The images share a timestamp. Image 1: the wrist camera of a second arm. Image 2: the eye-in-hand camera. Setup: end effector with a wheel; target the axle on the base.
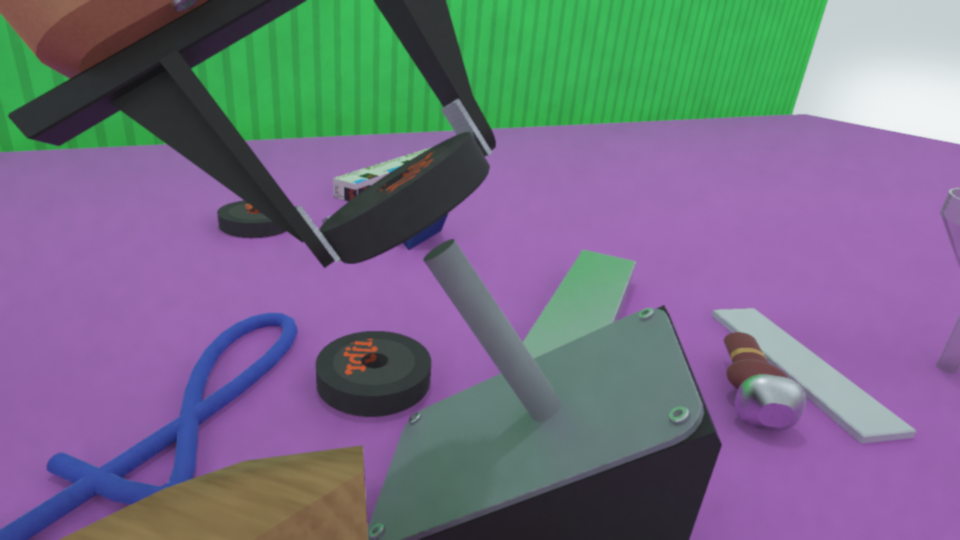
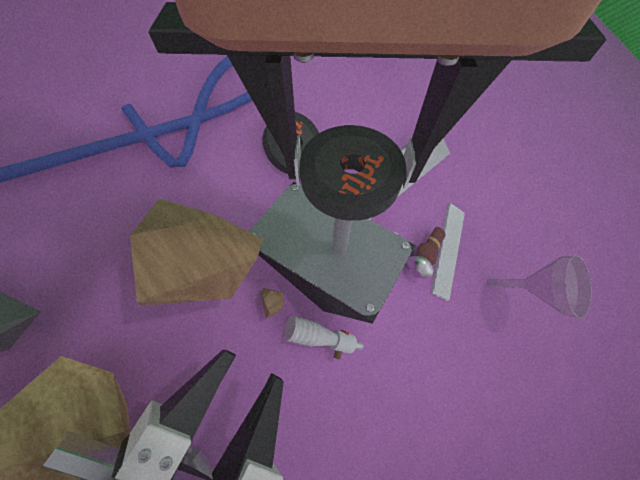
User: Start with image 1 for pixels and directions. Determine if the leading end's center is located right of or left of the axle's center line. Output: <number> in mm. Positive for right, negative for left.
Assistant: 1
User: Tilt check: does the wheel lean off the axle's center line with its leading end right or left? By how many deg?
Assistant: 0 deg
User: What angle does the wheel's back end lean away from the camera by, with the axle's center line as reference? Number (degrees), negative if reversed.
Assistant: -1
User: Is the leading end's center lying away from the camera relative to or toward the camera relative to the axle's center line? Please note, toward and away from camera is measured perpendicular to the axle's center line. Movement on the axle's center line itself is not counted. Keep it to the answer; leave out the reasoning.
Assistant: away
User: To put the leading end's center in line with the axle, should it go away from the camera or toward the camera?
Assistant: toward
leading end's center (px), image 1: (416, 213)
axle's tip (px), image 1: (438, 249)
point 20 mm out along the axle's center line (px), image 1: (394, 184)
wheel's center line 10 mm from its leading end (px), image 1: (394, 180)
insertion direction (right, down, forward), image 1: [0.53, 0.80, 0.29]
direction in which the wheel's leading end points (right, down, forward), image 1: [0.51, 0.80, 0.32]
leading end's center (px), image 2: (350, 178)
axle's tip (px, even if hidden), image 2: (346, 197)
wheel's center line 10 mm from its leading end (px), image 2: (352, 163)
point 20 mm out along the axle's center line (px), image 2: (350, 168)
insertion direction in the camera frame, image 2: [0.00, 0.46, 0.89]
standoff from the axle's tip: 11 mm
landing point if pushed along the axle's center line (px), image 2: (348, 192)
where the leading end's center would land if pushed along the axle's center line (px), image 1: (439, 246)
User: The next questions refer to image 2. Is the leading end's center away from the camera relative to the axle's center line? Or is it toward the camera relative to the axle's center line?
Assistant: away
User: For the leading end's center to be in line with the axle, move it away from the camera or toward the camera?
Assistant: toward
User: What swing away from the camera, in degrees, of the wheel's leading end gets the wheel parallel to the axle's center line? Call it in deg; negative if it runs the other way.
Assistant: -1
